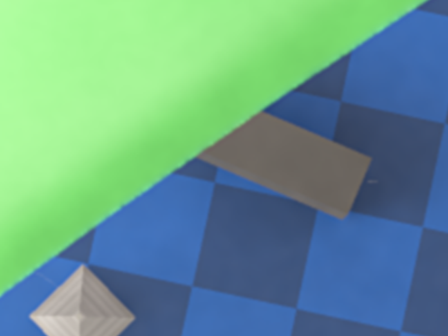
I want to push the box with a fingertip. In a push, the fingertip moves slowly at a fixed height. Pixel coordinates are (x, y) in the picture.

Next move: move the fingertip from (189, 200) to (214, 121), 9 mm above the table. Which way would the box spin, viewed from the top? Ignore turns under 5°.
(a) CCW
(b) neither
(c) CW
c
